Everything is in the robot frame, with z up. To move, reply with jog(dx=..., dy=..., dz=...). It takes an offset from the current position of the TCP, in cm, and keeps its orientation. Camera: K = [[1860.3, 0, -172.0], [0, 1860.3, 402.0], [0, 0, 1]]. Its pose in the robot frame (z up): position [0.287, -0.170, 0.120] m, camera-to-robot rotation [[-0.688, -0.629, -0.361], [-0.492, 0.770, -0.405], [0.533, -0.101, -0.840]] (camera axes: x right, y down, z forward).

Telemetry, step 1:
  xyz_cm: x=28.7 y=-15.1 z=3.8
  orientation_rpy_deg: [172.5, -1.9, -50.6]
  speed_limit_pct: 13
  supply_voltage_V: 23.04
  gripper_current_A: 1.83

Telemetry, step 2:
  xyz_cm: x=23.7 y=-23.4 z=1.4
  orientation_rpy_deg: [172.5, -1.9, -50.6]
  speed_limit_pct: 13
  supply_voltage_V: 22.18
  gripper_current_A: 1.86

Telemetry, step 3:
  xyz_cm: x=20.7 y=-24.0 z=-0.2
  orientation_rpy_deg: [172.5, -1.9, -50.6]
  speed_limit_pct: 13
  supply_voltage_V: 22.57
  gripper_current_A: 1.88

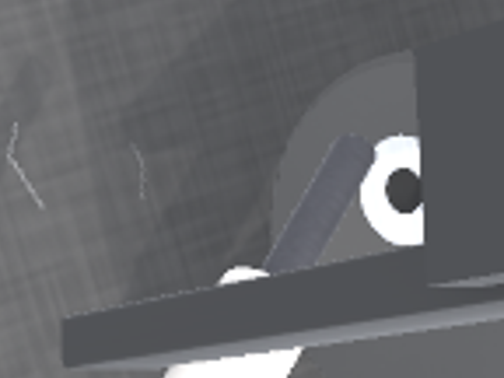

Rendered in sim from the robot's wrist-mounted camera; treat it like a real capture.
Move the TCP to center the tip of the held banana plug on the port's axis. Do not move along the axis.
jog(dx=-0.4, dy=0.3, dz=0.0)
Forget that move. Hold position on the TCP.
jog(dx=0.0, dy=0.0, dz=0.0)
